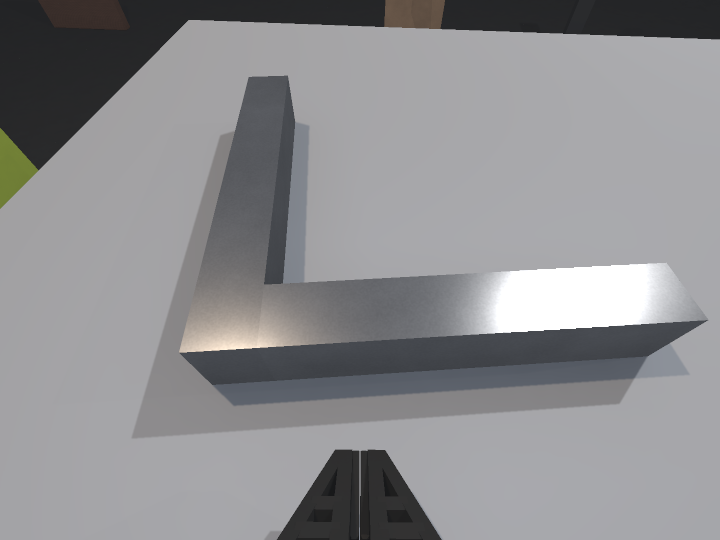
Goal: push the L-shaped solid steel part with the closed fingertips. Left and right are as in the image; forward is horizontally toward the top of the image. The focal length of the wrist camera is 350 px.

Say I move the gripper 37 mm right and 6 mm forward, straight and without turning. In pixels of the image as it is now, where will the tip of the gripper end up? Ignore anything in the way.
(499, 452)

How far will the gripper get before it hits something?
All the way

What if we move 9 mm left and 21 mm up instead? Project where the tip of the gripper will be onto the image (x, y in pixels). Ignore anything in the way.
(317, 465)

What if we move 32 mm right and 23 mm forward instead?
(469, 388)
